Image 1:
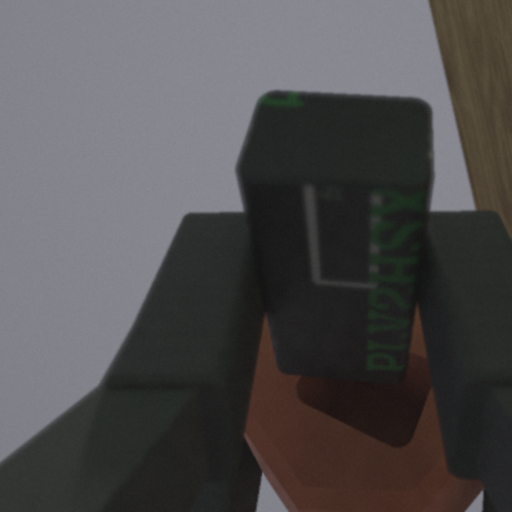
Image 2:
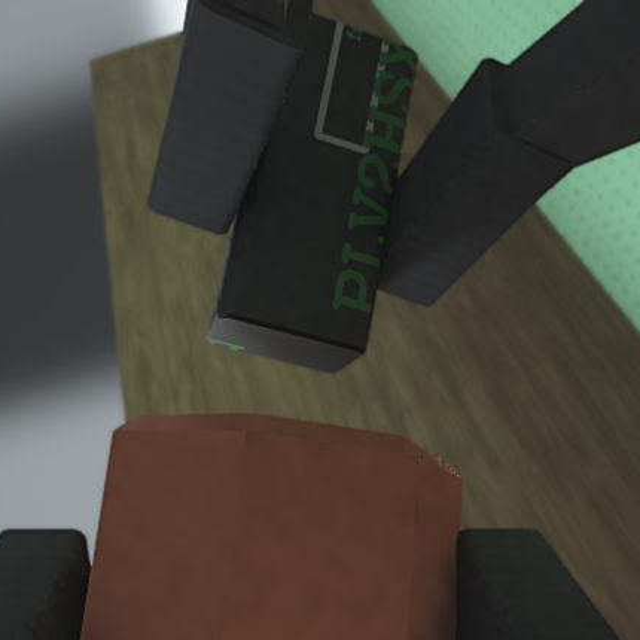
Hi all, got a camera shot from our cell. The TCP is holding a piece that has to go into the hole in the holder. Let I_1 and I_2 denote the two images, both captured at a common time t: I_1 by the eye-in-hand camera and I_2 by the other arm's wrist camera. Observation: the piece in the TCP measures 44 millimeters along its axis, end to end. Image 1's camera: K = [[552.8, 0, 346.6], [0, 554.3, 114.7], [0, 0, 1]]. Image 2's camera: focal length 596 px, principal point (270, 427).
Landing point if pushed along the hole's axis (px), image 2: (272, 441)
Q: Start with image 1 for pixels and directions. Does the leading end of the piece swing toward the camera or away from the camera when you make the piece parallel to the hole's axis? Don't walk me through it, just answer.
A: Toward
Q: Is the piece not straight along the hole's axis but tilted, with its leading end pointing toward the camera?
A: No
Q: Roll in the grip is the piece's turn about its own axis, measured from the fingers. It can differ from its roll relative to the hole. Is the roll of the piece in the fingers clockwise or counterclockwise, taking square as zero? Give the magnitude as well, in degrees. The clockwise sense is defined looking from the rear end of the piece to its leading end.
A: Clockwise, 6 degrees
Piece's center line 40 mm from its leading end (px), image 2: (335, 87)
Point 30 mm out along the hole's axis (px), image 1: (350, 277)
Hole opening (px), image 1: (365, 379)
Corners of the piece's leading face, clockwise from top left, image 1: (292, 293), (404, 302), (403, 383), (278, 371)
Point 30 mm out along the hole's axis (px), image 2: (314, 231)
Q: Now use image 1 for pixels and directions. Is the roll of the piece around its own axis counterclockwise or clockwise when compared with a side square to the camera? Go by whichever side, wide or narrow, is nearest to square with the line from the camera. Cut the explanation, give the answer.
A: Clockwise
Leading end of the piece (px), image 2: (282, 348)
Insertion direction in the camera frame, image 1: [0.09, 0.77, 0.63]
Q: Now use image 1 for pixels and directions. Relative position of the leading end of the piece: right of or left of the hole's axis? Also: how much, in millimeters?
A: Left, 2.2 mm
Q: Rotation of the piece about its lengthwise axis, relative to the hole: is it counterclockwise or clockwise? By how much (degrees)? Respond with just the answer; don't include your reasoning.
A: Counterclockwise, 21 degrees
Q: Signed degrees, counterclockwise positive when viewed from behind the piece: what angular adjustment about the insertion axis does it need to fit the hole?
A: -21
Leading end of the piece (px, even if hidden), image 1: (344, 335)
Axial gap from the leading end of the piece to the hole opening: 12.8 mm
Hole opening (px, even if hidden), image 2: (293, 443)
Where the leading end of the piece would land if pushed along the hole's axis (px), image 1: (351, 373)
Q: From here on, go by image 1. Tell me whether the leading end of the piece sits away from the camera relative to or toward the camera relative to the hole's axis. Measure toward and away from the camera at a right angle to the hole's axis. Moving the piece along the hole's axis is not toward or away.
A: Away
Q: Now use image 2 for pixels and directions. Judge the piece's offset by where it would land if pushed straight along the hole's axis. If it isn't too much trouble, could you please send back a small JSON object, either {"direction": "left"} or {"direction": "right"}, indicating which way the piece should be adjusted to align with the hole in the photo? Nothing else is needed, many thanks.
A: {"direction": "right"}
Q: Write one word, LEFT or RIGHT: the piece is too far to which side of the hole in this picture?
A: LEFT
